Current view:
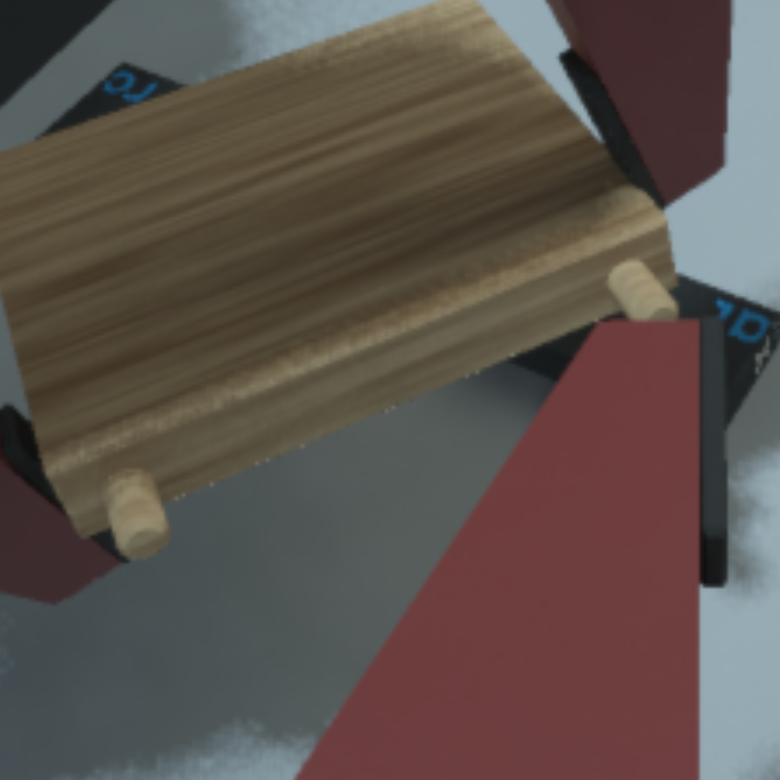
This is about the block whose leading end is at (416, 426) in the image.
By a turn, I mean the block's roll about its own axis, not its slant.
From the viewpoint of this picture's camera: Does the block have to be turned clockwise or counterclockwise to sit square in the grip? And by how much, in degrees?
15° counterclockwise
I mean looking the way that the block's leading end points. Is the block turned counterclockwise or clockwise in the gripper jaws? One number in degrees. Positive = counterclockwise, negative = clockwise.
+15
